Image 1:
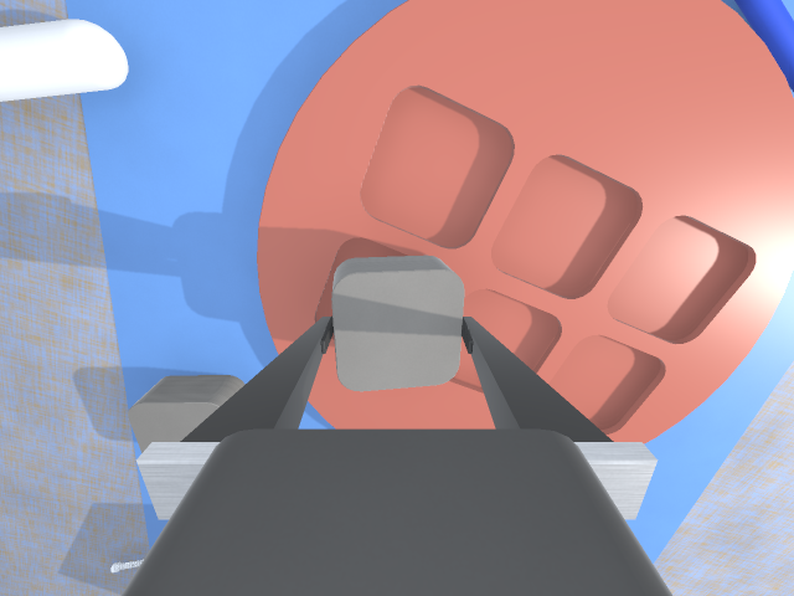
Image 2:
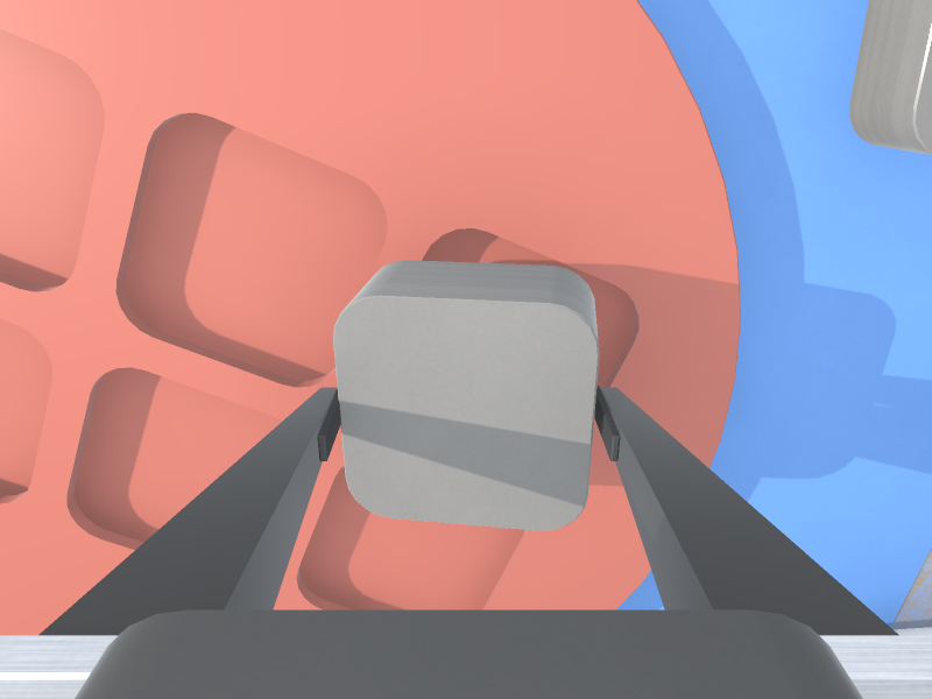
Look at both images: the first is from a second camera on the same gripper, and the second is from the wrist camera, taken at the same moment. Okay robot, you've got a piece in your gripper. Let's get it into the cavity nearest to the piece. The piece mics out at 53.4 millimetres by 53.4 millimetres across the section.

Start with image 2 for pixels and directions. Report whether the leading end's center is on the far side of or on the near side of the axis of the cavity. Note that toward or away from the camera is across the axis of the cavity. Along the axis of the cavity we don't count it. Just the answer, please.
Near side
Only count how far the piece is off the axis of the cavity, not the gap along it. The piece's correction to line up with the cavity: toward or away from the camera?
Away
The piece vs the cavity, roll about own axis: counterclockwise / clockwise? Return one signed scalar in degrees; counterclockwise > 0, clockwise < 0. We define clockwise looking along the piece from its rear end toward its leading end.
23
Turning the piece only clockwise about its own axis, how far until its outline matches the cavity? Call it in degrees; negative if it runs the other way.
23
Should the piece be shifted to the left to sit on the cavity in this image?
No
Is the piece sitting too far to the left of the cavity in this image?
Yes
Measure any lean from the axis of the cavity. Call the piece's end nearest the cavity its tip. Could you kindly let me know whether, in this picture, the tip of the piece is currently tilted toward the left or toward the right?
The tip is tilted toward the right.
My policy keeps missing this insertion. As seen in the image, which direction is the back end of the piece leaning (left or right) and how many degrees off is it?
Left, 8 degrees
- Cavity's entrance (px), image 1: (379, 303)
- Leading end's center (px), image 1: (392, 310)
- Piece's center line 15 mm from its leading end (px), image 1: (396, 323)
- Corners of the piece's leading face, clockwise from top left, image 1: (332, 258), (448, 254), (443, 355), (339, 363)
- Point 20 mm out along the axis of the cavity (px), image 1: (377, 320)
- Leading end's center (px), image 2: (478, 369)
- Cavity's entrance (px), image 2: (503, 359)
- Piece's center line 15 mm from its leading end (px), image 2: (470, 397)
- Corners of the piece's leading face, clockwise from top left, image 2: (364, 258), (598, 266), (583, 470), (377, 455)
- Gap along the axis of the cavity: 7.5 mm
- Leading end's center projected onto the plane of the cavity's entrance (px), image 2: (478, 357)
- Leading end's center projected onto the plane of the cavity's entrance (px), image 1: (392, 304)
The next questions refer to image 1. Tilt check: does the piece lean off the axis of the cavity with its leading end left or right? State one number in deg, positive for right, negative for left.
-8
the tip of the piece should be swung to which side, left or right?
right
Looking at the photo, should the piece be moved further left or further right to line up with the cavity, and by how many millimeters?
Further left, 6.5 mm
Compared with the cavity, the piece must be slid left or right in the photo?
Left
